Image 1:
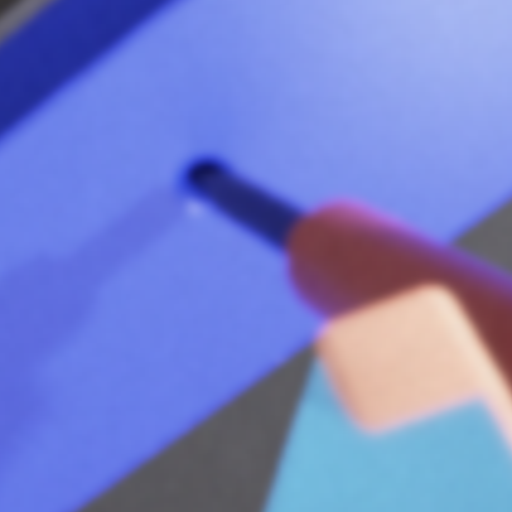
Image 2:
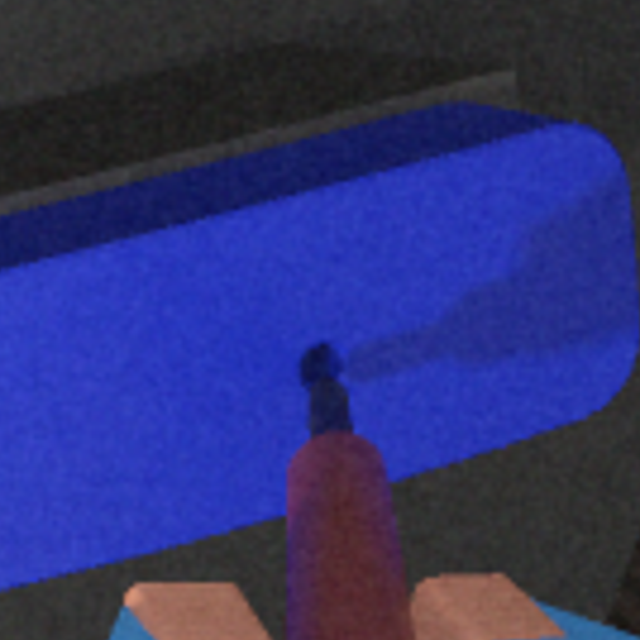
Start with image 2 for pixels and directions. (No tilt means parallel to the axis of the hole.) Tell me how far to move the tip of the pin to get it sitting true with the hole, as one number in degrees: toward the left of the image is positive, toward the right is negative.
18°
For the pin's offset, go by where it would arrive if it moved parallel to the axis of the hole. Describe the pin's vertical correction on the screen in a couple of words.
Move it up
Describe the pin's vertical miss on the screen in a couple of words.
Too far down
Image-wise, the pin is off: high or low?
Low
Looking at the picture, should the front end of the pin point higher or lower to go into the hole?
lower
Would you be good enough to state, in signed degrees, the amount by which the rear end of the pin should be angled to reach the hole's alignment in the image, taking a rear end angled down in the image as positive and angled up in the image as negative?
-4°
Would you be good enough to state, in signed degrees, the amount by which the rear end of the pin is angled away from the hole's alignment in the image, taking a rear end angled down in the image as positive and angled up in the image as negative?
+4°
